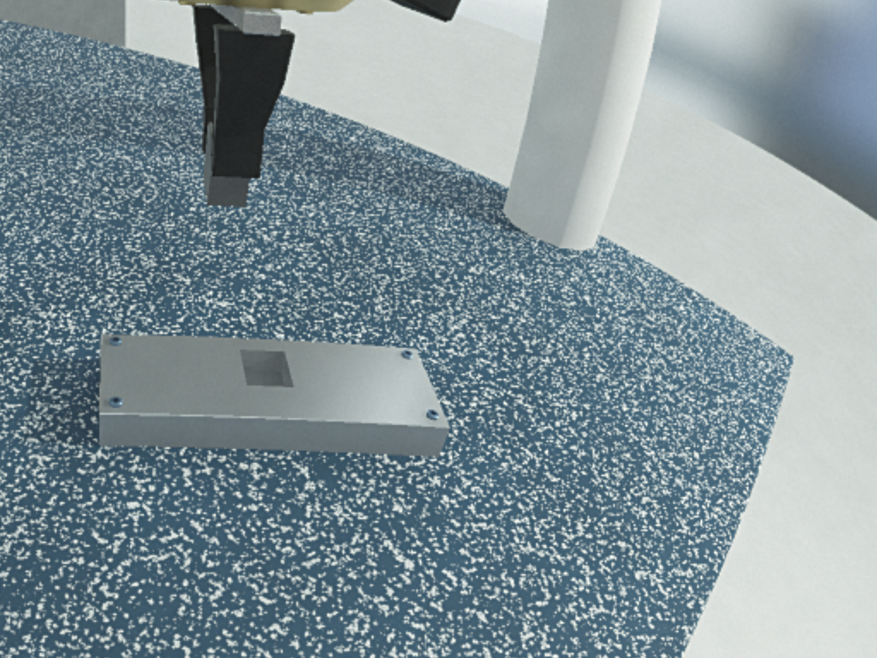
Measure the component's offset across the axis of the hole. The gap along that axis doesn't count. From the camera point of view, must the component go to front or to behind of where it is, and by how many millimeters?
To front, 16.1 mm
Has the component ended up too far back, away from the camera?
Yes
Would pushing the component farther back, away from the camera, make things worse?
Yes
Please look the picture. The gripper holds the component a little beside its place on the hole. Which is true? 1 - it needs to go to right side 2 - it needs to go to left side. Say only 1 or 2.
1
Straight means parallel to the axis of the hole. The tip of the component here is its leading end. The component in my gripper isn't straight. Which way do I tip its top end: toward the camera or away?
Away from the camera.
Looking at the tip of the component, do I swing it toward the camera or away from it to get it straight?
Toward
